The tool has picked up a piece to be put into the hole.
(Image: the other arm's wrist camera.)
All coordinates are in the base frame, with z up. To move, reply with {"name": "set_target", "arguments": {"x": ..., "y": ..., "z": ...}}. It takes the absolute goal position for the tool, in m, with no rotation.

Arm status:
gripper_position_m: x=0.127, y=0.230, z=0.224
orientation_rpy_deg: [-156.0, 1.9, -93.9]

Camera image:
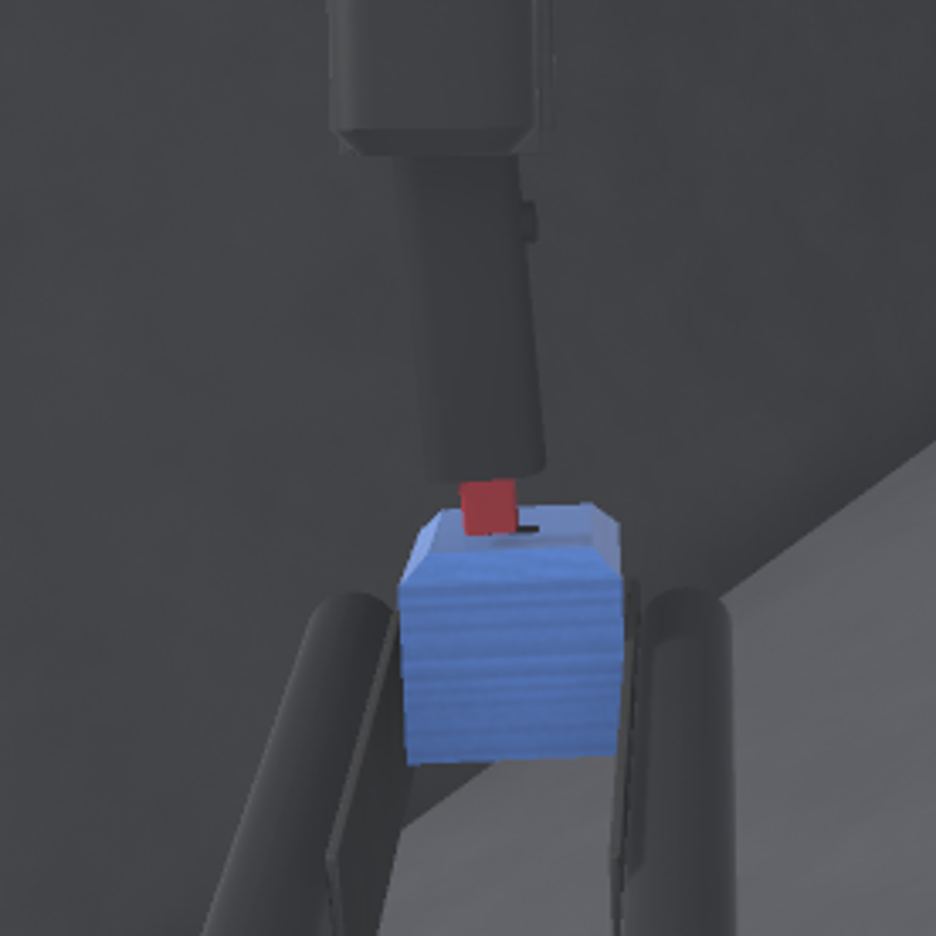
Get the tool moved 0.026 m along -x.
{"name": "set_target", "arguments": {"x": 0.101, "y": 0.230, "z": 0.224}}
